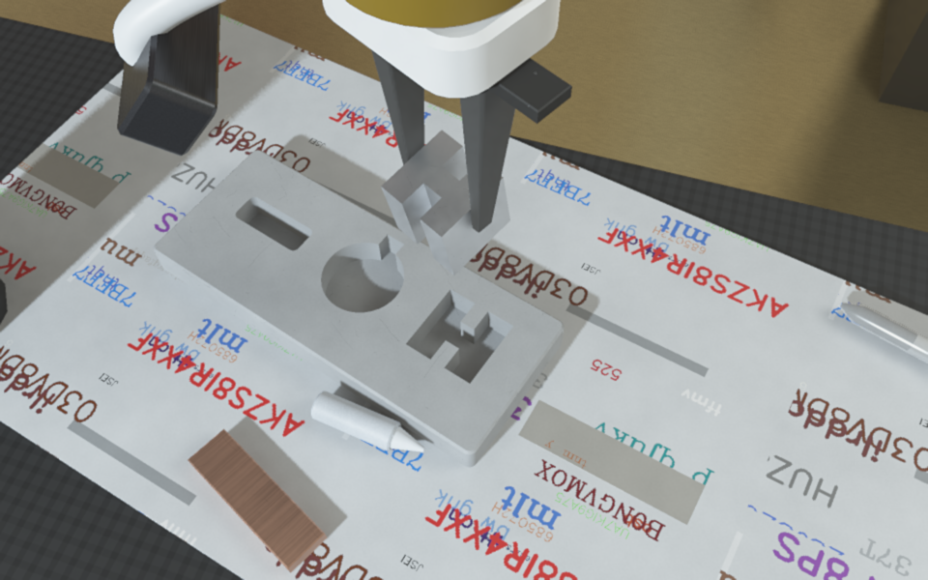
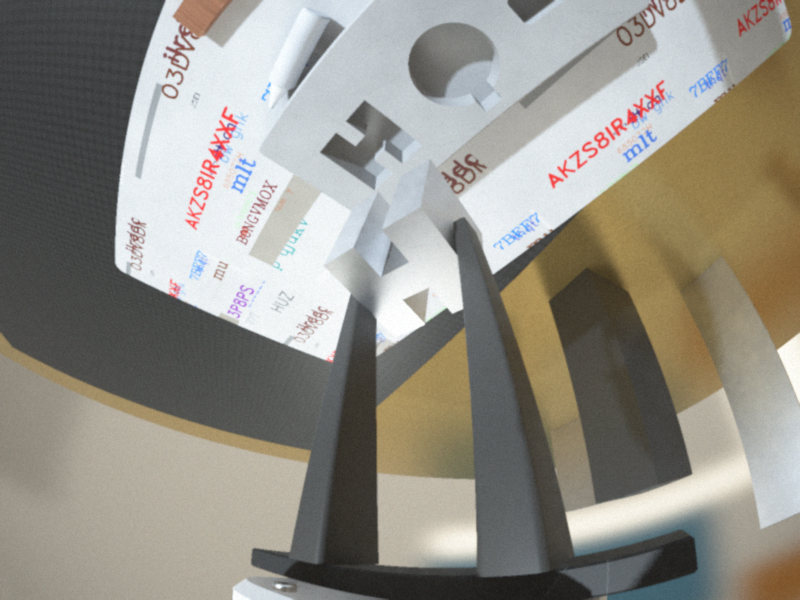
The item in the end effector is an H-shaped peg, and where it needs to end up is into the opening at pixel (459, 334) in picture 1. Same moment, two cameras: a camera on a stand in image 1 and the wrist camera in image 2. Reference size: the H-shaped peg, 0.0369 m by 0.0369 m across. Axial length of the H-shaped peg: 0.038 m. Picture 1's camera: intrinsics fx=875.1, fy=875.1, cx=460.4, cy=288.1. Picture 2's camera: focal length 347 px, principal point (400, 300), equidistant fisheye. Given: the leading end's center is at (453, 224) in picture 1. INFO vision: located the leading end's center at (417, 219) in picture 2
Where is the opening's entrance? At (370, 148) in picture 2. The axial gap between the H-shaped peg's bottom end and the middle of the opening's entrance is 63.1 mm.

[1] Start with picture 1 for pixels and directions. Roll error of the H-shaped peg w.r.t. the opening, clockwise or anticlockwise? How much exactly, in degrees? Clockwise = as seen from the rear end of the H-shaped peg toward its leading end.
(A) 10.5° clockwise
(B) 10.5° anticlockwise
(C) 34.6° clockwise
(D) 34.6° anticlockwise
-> A
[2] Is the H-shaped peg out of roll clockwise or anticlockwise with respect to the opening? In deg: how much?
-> Clockwise, 10.5°
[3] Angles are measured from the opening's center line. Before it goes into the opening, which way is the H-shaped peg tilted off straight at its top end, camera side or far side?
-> Camera side
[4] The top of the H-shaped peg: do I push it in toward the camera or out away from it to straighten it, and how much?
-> Out away from the camera, 8.1 degrees
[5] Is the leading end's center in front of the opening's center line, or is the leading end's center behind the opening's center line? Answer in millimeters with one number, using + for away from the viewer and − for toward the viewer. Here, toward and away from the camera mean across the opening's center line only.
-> 23.4
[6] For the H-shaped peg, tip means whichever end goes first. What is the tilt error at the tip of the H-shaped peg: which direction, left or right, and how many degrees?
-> Right, 6.6°
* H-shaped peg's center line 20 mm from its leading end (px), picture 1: (447, 203)
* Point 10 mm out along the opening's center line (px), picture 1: (459, 325)
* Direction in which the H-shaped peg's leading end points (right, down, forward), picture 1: [0.13, 0.40, 0.91]
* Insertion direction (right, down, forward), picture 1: [0.02, 0.53, 0.85]
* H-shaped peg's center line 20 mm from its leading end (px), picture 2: (412, 248)
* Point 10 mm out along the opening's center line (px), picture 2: (368, 156)
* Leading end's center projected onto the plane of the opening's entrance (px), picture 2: (413, 150)
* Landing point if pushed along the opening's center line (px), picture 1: (456, 295)
